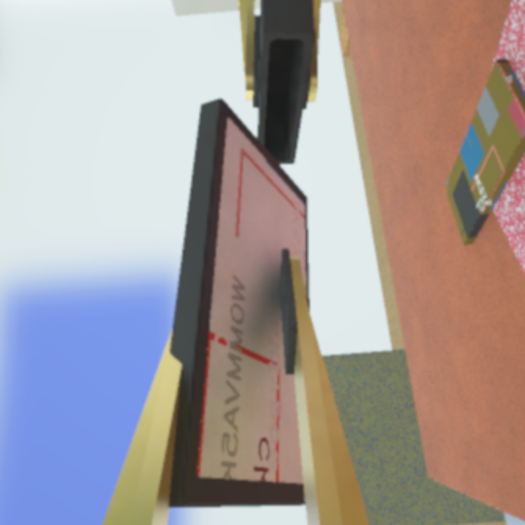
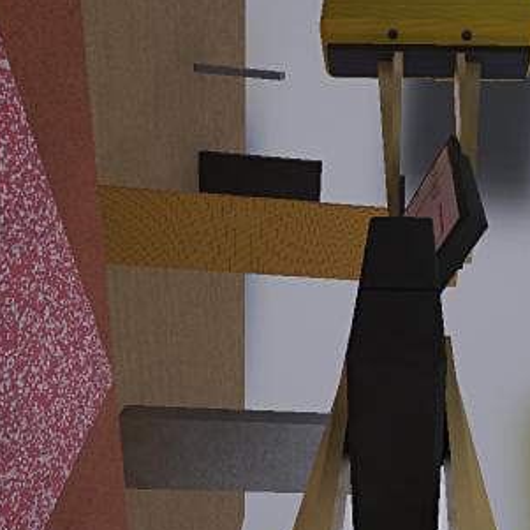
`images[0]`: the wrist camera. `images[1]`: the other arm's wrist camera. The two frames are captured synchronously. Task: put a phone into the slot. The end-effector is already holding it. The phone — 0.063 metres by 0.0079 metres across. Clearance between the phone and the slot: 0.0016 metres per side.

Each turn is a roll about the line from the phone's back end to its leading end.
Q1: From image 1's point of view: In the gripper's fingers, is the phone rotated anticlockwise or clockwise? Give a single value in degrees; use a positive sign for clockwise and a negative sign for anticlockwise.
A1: -29
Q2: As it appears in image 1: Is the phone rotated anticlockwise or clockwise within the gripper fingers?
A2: Anticlockwise
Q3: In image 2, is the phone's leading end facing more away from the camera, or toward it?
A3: Toward
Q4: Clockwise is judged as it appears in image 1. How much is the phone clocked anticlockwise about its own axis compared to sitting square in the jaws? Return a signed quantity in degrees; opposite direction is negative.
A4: 29
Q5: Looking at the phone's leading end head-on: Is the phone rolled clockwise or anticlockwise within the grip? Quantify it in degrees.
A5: Clockwise, 29°
